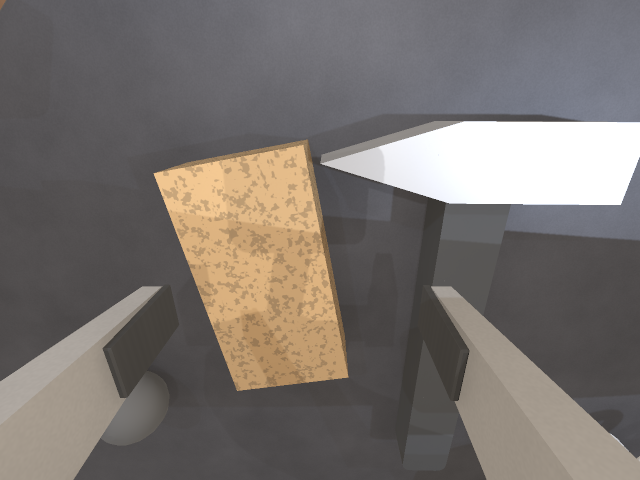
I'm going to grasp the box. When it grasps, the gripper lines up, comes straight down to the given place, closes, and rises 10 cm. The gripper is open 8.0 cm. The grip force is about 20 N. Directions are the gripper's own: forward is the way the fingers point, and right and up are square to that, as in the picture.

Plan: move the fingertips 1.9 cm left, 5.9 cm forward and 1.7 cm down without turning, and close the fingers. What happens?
It's held firmly, and lifts cleanly.

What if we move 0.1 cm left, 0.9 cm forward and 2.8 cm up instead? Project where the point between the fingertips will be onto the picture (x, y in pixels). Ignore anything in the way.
[291, 213]

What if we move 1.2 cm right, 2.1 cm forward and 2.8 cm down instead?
[332, 331]

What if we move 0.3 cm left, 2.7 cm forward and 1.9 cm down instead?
[296, 306]
